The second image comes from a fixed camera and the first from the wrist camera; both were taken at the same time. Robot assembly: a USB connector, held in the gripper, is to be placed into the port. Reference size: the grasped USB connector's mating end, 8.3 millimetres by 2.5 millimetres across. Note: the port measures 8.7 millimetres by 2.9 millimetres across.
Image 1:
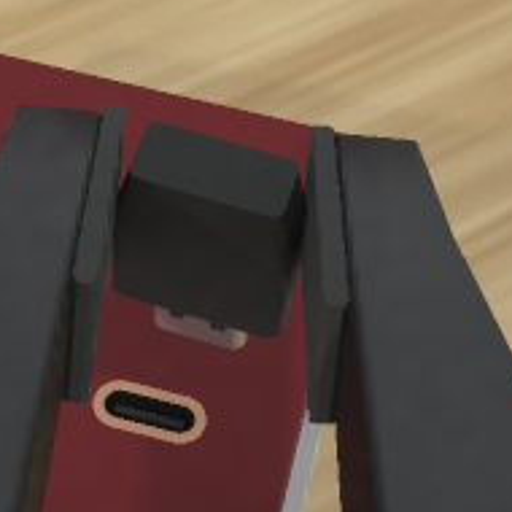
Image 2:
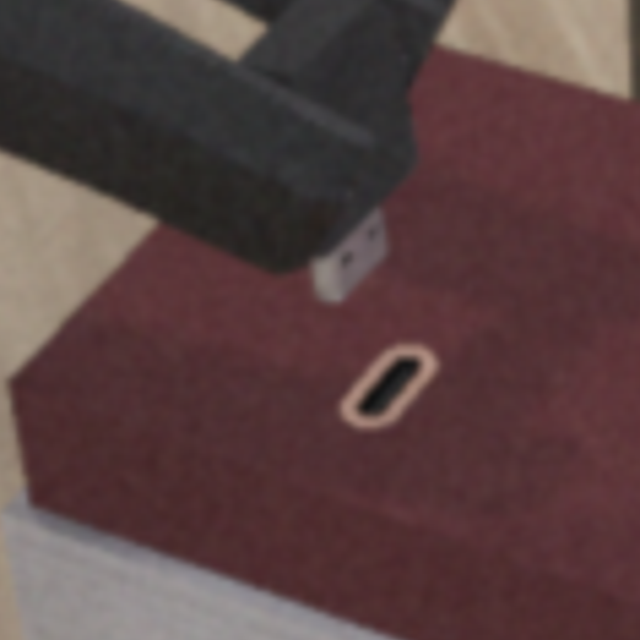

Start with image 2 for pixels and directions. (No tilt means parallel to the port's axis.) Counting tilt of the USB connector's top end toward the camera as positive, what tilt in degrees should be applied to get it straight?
2°
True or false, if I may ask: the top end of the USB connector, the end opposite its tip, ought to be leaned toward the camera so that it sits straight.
True
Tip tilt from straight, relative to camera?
2° toward the camera.
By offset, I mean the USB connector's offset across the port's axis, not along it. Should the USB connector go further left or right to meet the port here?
right
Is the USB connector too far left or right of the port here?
left
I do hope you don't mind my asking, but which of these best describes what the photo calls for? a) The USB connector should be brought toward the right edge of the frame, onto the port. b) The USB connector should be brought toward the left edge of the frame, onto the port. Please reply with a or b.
a
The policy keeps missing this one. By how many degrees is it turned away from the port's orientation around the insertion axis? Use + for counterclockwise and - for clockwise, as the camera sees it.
-3°
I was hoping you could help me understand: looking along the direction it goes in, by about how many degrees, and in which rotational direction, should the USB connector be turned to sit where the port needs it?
3° counterclockwise
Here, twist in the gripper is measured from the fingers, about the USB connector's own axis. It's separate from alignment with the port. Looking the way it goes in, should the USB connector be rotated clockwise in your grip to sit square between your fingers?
No
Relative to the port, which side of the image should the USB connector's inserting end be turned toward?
Left
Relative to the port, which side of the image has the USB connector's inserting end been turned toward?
Right
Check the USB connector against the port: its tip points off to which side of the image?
Right
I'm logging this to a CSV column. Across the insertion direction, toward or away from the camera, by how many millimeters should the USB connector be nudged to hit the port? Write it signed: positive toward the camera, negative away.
-3.3
